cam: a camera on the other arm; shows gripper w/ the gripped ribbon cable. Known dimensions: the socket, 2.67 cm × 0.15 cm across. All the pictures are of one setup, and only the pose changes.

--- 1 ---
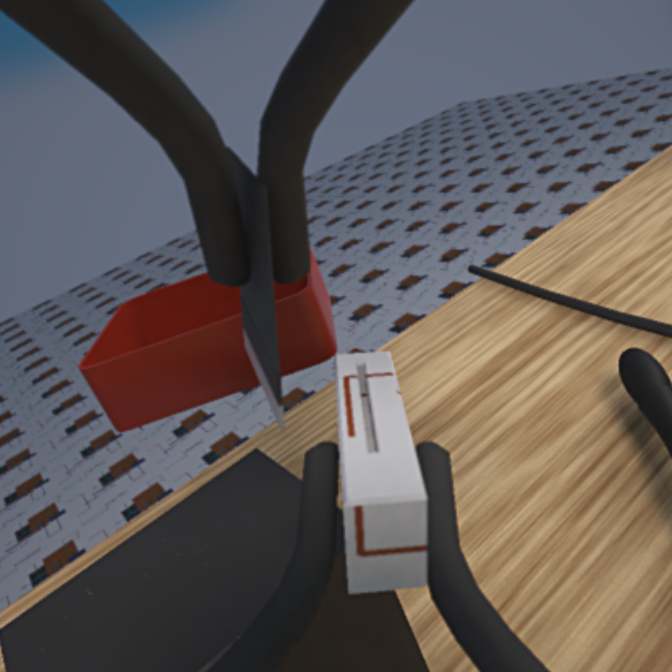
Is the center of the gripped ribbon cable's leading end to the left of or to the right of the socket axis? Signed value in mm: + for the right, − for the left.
-16.4
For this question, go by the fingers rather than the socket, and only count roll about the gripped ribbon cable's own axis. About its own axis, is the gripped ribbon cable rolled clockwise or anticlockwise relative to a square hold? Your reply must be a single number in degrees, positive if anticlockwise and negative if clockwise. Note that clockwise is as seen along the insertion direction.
17
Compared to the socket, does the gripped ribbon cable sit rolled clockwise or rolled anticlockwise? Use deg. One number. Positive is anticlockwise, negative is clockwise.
17
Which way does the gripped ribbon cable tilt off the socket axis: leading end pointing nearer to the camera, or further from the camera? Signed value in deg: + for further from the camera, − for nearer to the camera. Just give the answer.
3
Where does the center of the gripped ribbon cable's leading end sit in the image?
(262, 383)
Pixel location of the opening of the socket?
(365, 402)

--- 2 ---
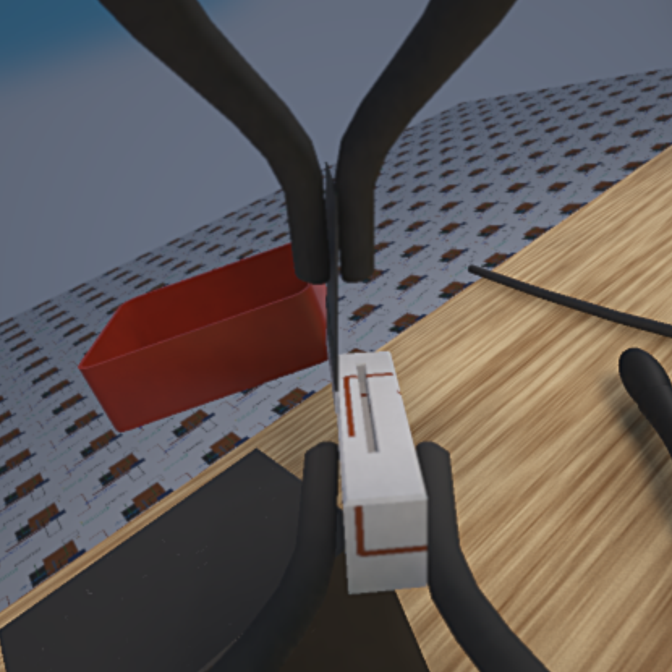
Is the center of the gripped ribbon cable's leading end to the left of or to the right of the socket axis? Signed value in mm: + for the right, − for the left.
-5.5
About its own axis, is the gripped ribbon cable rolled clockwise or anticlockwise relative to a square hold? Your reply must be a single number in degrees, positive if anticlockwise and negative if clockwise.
4
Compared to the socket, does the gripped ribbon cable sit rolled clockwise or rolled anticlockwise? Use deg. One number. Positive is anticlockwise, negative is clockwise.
2
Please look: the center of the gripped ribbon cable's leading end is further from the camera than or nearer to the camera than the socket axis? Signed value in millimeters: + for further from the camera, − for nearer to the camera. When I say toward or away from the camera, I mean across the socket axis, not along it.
9.9
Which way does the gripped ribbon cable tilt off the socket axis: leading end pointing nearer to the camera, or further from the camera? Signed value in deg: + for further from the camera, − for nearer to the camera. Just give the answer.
0
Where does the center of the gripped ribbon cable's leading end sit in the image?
(332, 373)
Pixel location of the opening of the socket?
(365, 402)

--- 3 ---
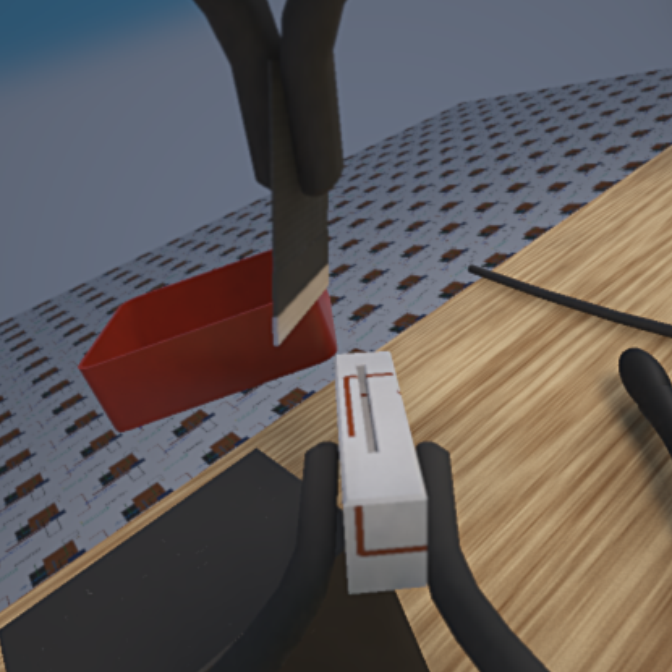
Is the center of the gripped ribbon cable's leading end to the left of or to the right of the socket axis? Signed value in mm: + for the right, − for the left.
-8.8
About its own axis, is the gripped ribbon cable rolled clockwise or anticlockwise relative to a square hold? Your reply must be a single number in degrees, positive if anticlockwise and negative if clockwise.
0
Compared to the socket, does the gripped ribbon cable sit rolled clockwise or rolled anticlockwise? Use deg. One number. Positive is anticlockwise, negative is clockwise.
-16
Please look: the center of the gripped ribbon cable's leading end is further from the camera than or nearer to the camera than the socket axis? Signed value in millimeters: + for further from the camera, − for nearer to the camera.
-0.2
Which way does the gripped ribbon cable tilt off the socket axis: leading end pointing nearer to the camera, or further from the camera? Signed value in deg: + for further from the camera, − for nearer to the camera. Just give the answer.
-2
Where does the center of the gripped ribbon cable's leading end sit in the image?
(304, 311)
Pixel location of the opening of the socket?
(365, 402)

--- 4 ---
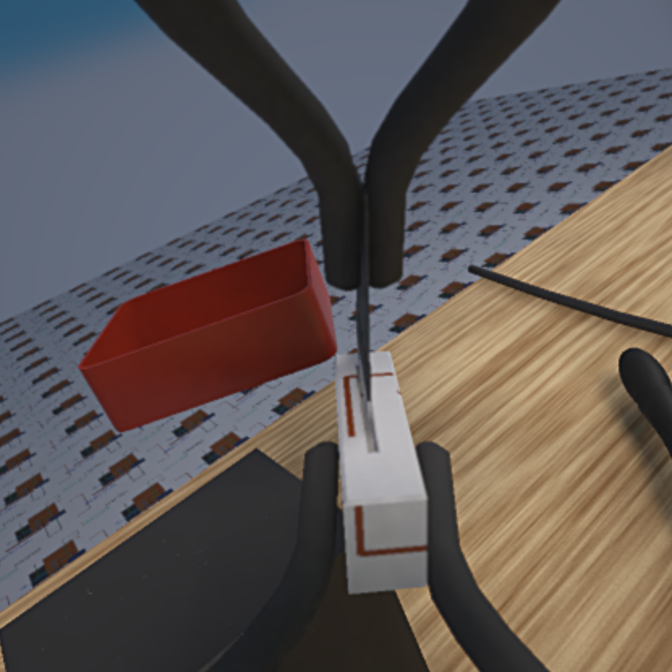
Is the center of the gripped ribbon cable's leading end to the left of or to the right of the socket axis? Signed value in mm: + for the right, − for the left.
-0.2
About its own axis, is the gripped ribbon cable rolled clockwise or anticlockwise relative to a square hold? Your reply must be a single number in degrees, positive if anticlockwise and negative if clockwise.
0
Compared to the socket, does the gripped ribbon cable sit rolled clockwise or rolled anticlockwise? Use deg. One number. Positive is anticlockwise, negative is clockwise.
0
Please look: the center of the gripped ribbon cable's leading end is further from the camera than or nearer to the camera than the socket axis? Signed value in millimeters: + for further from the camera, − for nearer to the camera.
5.3
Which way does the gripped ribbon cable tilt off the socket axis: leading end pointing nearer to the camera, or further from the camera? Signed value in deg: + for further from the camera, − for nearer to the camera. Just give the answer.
-1
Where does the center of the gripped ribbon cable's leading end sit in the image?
(363, 383)
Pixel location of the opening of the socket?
(365, 402)
